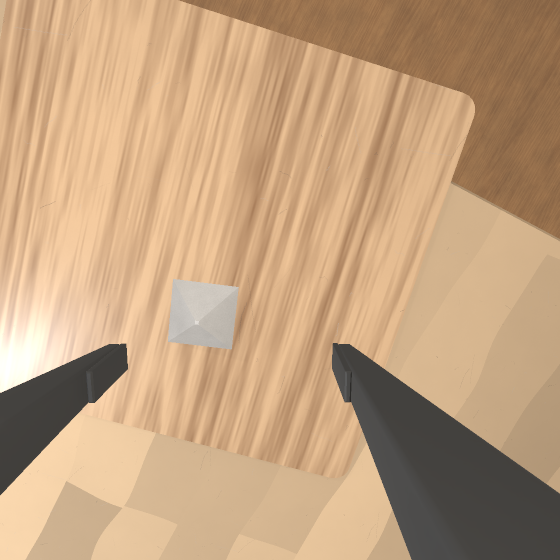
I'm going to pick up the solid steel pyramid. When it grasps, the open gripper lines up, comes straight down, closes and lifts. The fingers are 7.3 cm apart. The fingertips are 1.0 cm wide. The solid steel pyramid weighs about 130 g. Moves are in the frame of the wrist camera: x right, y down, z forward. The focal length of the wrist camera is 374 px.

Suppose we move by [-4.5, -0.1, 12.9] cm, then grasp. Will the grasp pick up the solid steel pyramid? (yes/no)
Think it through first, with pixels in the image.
Open fingertips: [138, 317] and [242, 317]
Their height above the table: 1.2 cm
Way in: clear.
The fingers overlap it by 1.0 cm from their tips.
They meet a corner or a slope.
That's too steep for friction to hold.
Answer: no
